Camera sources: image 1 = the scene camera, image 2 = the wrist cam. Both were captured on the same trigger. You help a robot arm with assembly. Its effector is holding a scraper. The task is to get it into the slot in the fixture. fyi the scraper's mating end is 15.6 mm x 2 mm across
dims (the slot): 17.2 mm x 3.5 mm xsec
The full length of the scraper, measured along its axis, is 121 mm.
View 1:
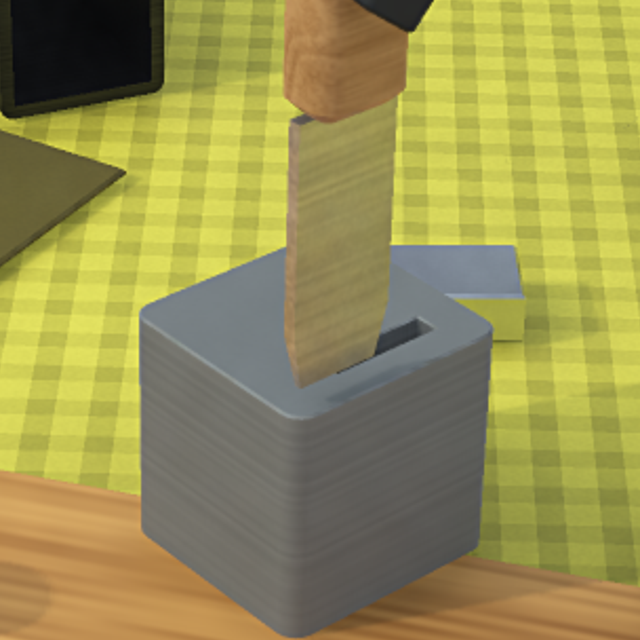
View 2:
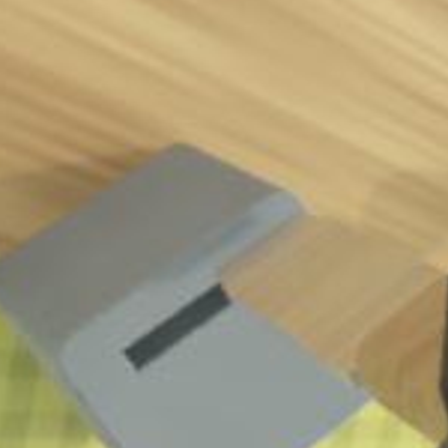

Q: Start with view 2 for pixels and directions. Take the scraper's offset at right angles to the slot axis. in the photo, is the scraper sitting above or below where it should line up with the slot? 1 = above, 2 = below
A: 1
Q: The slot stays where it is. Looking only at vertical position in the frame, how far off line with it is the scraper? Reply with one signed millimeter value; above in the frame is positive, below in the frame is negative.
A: +9.0 mm
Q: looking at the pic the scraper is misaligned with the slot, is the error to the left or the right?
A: to the right
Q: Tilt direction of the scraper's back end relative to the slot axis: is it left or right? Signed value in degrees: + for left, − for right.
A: 0.2
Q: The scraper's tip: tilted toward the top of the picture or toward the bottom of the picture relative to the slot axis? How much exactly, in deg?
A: Down, 0.2°
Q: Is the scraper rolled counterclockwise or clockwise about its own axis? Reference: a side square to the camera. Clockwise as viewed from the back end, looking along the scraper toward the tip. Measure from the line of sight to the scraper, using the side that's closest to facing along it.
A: Clockwise
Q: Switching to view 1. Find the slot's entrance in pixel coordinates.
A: [378, 344]
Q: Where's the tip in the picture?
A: [334, 370]
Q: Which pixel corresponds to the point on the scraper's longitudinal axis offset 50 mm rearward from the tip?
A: [347, 13]
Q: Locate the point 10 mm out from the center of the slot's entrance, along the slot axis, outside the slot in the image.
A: [381, 278]
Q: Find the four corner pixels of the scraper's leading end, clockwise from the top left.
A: [295, 385], [368, 352], [373, 356], [300, 389]
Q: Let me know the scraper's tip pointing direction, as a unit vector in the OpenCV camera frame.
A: [-0.05, 0.83, 0.56]
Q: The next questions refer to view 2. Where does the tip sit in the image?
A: [256, 244]
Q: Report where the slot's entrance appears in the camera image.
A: [188, 320]
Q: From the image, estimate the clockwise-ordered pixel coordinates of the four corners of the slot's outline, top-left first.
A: [122, 351], [238, 269], [251, 290], [137, 372]
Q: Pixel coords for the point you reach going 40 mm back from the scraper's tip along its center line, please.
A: [423, 341]
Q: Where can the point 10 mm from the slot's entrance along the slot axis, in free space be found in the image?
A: [220, 344]
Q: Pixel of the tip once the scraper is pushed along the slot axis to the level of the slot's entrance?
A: [246, 239]
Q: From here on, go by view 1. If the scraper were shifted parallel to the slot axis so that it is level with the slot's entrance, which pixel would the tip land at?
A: [334, 388]
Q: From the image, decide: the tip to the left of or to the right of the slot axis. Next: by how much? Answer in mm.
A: Left, 5.5 mm
